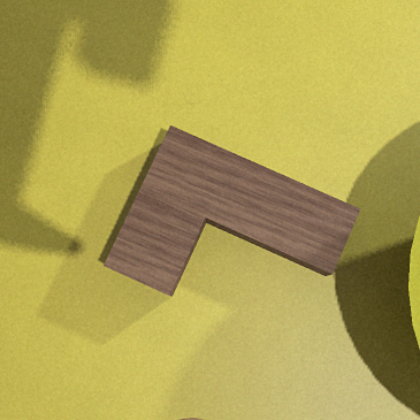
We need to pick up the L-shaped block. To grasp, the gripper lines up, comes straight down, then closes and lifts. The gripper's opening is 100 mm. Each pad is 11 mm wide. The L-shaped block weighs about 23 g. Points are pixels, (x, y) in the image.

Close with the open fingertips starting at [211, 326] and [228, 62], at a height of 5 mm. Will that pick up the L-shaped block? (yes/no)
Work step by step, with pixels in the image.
Way in: clear.
The fingers overlap it by 9 mm from their tips.
Width at the pads: 30 mm
Once gripped, the pads press on it about 20° from head-on.
Weight: about 23 g
Center of mass: [222, 214], 8 mm horizontally from the middle of where it's gripped
The pads can hold that.
Answer: yes
